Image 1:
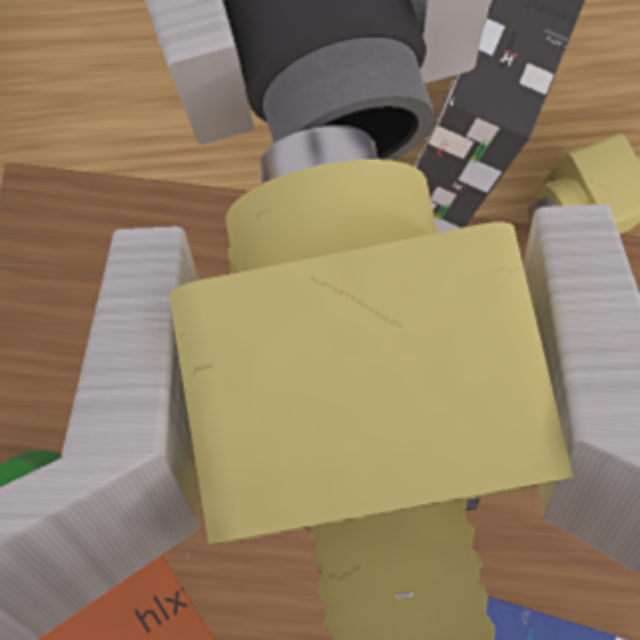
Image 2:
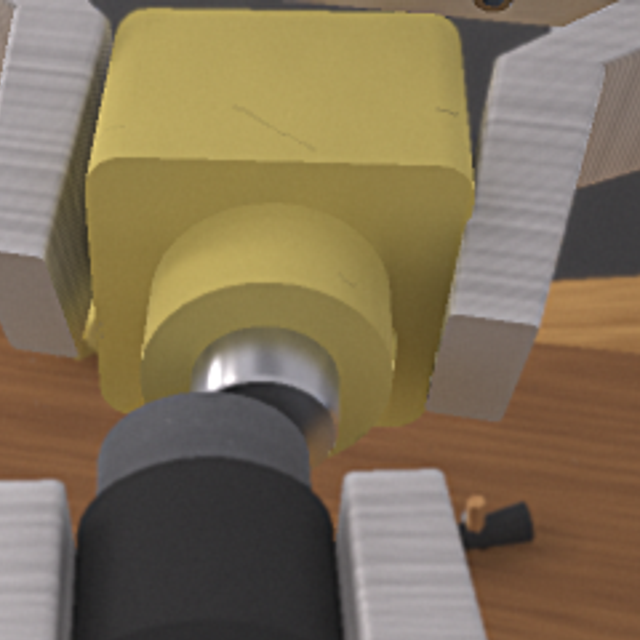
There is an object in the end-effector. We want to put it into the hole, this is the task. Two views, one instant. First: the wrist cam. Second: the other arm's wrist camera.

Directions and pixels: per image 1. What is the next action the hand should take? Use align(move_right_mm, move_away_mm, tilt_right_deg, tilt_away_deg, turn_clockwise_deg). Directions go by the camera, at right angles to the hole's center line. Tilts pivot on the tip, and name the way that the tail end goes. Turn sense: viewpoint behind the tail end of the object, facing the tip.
align(4.7, 3.1, 5, -1, 0)
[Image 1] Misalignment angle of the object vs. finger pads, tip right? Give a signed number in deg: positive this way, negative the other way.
-9
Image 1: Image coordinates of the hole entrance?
(356, 142)
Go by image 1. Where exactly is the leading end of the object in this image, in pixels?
(315, 153)
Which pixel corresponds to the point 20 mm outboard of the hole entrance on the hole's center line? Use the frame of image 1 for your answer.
(406, 305)
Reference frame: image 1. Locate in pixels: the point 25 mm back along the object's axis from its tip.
(359, 372)
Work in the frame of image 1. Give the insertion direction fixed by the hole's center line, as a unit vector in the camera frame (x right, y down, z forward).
[-0.26, -0.94, 0.22]
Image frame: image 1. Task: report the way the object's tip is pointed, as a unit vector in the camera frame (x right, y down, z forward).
[-0.18, -0.97, 0.19]
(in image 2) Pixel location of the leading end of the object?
(261, 434)
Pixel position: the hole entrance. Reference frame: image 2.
(203, 466)
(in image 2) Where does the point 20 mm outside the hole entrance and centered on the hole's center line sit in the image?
(199, 306)
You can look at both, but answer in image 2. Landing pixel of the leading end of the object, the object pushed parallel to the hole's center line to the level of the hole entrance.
(262, 445)
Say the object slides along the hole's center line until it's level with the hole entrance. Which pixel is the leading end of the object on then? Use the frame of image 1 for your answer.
(313, 143)
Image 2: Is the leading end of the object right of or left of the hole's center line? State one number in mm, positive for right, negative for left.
5
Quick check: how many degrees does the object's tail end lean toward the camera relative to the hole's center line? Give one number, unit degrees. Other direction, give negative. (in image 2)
-2
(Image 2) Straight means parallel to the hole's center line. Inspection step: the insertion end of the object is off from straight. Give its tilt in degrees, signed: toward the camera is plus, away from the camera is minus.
2°
